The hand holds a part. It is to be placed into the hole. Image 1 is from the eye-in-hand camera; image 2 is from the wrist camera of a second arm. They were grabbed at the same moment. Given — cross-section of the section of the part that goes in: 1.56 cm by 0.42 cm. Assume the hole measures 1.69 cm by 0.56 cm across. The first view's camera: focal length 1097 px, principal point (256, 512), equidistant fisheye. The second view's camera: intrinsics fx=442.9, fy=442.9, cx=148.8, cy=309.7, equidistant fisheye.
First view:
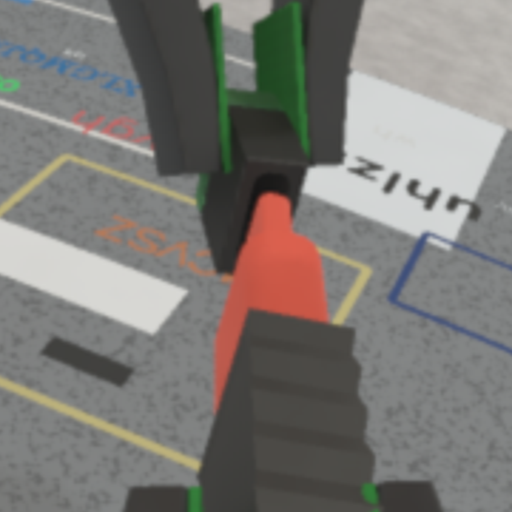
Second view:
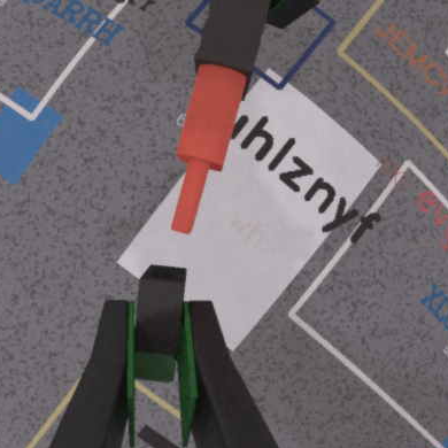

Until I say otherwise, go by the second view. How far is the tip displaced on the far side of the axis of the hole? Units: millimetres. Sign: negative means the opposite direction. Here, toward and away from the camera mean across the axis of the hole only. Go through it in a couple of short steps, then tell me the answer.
The second view: tip at (181, 230), hole at (165, 272)
The first view: tip at (262, 239), hole at (262, 221)
Let g be the gap along the axis, d the offset away from the second view's camera, and s the offset to the right in the second view
s ≈ 2.8 mm
In the second view it looks 9.8 mm out along the axis: 0.99 g + 0.16 d = 9.8
In the first view it looks 2.4 mm out along the axis: 0.58 g + 0.73 d - 0.36 s = 2.4
Solving: g = 10.5 mm, d = -3.7 mm
Answer: -3.7
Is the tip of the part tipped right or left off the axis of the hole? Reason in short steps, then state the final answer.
Tip at (181, 230)
50 mm back along its center line: (237, 25)
If it were straight, that would be at (200, 20)
The difference has a component of 36.6 px right
At about 4.39 px/mm, that's 36.6 / 4.39 = 8.3 mm
Its back end leans asin(8.3 / 50) = 10° that way, so its tip points left
Answer: Left
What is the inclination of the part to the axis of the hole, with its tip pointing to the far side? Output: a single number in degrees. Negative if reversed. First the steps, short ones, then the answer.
If it were straight, the part would be seen about 86° from end-on
It's seen about 86° from end-on
Its back end leans 86 - 86 = 0°
Answer: 0
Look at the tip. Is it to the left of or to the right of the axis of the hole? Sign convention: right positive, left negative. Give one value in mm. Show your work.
Tip at (181, 230), hole at (165, 272)
Gap along the axis ≈ 10.5 mm
Pushed straight in, it lands at (177, 276)
Its miss has a component of 12.1 px right
Scale that way ≈ 4.31 px/mm
Offset = 12.1 / 4.31 = 2.8 mm
Answer: 2.8
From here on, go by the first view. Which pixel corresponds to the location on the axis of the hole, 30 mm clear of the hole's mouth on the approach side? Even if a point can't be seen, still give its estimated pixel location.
(307, 350)
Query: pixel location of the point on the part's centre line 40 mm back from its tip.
(273, 434)
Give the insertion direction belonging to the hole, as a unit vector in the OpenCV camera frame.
[-0.19, -0.74, 0.64]
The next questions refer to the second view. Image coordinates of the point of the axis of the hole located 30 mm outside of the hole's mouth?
(177, 145)
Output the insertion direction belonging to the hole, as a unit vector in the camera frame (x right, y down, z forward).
[-0.09, 0.96, 0.25]
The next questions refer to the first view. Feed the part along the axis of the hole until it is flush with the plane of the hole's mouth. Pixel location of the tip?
(248, 199)
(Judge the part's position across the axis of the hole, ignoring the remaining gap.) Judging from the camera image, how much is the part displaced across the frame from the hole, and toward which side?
0.9 mm toward the left
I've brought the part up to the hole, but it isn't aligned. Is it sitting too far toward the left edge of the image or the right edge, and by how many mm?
The left edge, 0.9 mm
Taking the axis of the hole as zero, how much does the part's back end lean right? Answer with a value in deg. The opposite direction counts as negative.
-8
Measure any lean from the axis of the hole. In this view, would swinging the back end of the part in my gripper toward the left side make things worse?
Yes
